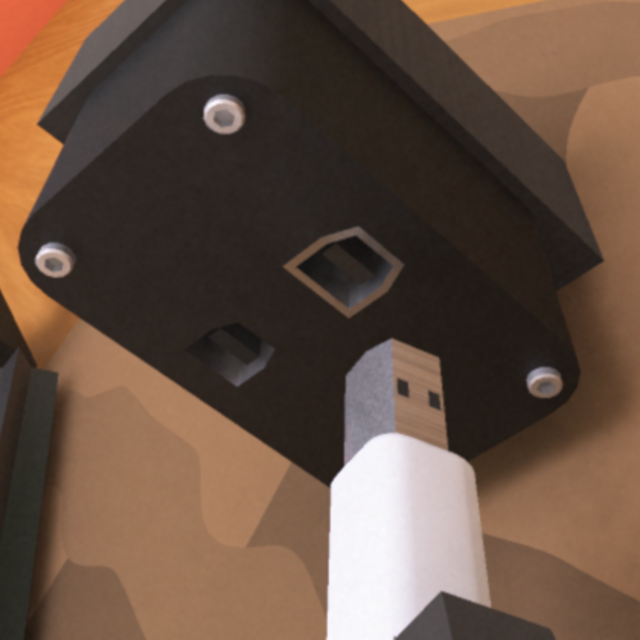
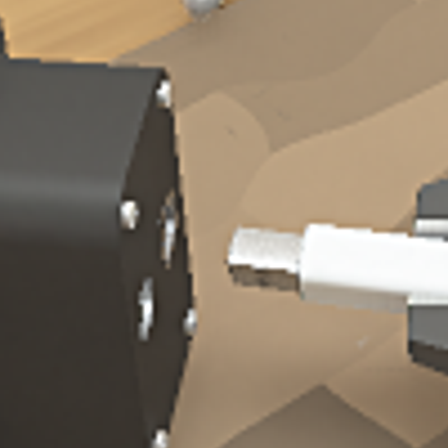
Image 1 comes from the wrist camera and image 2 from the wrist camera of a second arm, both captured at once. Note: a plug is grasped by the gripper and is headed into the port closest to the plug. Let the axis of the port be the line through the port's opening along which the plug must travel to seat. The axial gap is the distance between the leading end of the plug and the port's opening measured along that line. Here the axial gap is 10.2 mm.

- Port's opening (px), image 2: [168, 226]
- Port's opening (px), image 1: [348, 269]
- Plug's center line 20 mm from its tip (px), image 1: [405, 565]
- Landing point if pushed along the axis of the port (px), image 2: [173, 249]
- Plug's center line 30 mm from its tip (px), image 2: [411, 276]
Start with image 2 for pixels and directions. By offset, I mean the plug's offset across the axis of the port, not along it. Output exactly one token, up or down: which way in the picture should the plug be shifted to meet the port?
up
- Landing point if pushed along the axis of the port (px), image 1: [391, 295]
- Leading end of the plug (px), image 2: [233, 254]
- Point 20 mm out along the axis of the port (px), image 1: [350, 421]
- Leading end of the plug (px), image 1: [396, 367]
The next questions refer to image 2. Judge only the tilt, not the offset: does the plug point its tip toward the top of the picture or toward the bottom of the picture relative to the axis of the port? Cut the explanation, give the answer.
Up
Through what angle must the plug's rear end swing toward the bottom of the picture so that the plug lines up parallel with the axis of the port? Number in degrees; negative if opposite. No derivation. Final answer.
-3
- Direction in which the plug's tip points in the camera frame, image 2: [-0.99, -0.12, 0.10]
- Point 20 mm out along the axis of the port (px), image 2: [289, 235]
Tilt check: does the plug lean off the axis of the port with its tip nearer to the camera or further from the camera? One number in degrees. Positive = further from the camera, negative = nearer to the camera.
+1
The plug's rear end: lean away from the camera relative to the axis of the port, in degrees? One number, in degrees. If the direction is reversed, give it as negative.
-1
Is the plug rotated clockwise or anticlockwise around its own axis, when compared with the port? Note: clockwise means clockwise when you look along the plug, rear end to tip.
Anticlockwise
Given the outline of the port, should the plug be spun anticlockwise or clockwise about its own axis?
Clockwise
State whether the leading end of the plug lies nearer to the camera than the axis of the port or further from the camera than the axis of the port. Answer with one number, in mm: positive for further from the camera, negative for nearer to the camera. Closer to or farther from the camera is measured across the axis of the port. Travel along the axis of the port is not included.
+5.0
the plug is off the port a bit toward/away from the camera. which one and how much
away, 5.0 mm
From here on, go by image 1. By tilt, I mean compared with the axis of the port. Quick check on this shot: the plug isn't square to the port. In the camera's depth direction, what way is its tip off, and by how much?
Toward the camera, 3°
